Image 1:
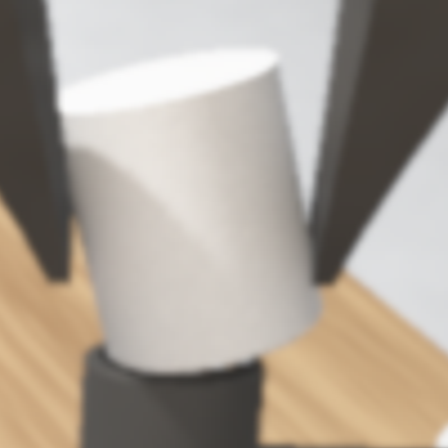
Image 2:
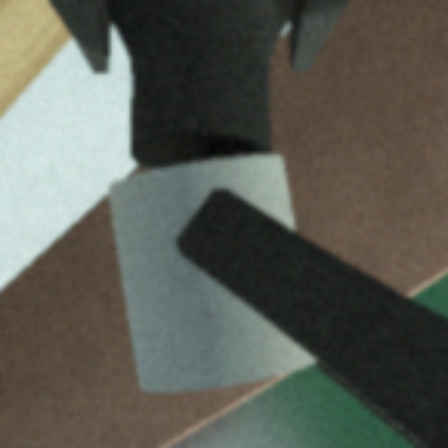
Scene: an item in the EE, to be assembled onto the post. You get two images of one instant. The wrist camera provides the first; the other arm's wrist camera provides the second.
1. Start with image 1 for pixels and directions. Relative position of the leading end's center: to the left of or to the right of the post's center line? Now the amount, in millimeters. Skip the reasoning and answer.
right, 5 mm

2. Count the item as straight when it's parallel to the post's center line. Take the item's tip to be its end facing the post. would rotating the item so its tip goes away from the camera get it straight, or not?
no
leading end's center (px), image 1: [214, 327]
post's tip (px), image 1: [175, 357]
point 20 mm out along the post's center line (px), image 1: [185, 196]
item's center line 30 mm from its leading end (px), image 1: [164, 88]
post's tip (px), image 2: [200, 156]
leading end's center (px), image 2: [194, 171]
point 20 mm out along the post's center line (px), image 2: [201, 280]
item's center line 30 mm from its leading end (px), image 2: [227, 366]
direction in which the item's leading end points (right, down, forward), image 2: [-0.16, -0.98, 0.15]
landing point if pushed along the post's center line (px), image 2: [194, 146]
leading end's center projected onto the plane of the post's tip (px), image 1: [212, 359]

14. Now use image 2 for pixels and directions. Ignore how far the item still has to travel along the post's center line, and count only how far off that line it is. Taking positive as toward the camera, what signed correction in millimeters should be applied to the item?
-5 mm

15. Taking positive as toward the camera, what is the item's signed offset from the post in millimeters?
+5 mm
